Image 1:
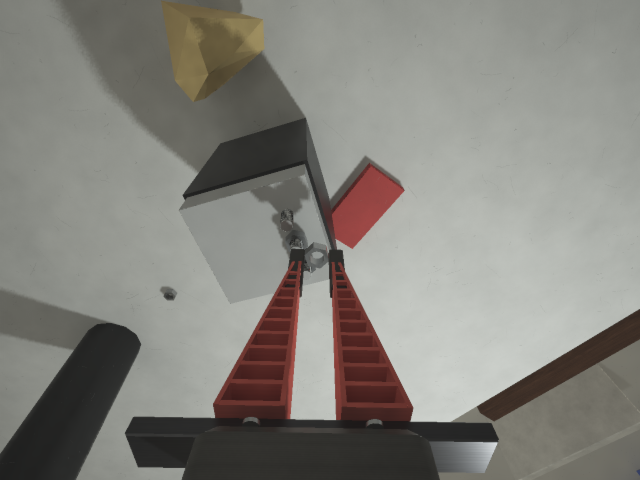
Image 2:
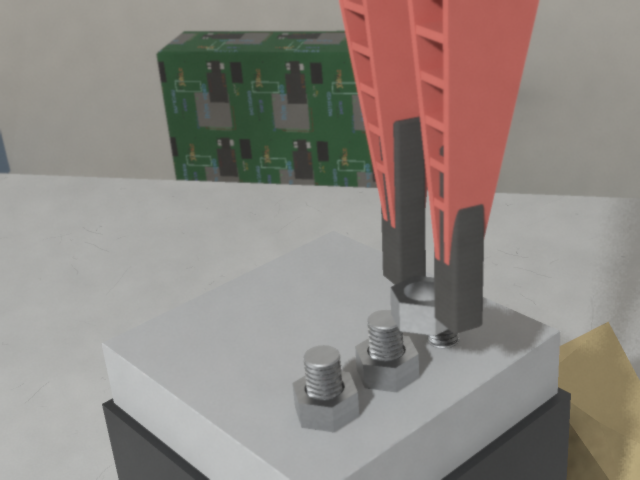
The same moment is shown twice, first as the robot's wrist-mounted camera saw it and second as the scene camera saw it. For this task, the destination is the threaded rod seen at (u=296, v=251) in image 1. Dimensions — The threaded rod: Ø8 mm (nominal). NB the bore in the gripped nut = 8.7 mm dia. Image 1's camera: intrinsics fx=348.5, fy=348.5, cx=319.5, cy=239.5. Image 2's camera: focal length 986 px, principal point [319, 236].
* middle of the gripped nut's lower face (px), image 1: [317, 252]
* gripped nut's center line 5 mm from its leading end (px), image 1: [316, 256]
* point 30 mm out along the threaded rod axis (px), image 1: [295, 282]
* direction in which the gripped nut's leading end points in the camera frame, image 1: [0.00, -0.47, 0.88]
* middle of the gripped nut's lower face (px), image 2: [425, 319]
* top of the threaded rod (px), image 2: [384, 318]
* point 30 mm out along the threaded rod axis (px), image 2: [378, 196]
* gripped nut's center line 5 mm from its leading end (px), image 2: [424, 298]
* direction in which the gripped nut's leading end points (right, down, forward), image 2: [0.05, 0.91, 0.41]
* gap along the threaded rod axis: 6 mm
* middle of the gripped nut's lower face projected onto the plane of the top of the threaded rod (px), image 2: [425, 341]
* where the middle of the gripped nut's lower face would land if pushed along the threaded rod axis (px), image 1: [316, 247]

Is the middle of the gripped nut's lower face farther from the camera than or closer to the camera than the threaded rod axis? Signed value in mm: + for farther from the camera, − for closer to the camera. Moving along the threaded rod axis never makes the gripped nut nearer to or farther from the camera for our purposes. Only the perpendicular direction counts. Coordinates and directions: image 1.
-3

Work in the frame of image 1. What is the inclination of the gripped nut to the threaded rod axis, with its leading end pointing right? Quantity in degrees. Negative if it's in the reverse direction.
3

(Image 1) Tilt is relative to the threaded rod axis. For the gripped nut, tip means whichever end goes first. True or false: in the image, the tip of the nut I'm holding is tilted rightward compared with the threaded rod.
True

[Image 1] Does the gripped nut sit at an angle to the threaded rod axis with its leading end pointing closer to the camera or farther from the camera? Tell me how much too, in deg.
farther, 3 deg

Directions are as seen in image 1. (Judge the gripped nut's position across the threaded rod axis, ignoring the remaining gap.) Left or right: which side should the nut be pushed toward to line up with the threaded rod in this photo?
left

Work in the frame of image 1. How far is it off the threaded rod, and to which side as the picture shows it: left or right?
13 mm to the right
